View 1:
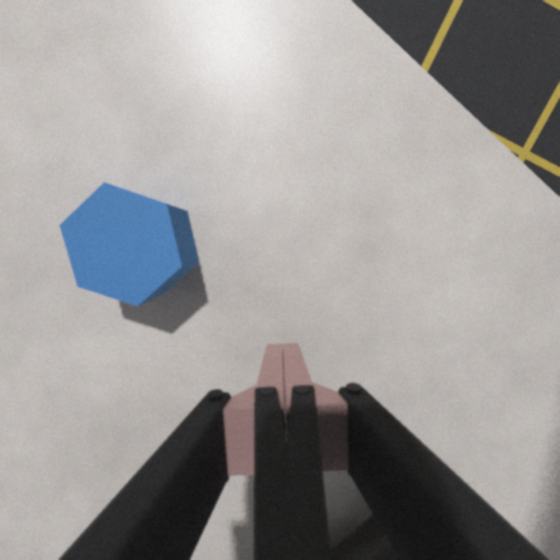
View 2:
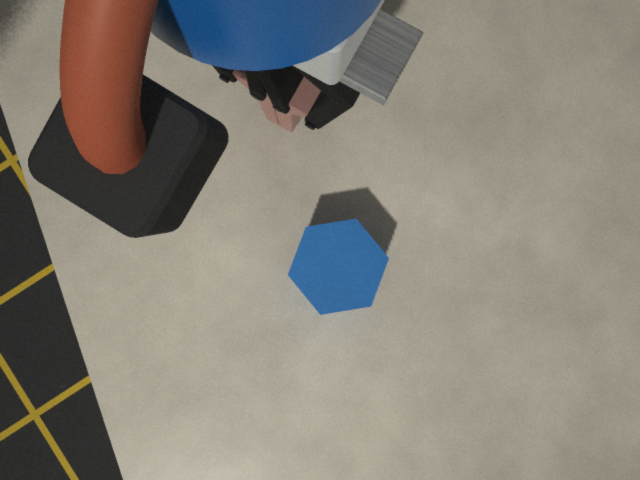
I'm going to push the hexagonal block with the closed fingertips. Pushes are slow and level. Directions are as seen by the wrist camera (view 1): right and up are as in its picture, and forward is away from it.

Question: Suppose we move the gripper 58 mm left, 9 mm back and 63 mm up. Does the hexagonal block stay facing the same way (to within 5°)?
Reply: No

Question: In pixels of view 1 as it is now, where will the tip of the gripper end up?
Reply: (147, 224)

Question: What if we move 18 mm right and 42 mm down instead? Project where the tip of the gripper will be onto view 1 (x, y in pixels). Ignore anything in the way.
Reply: (322, 455)
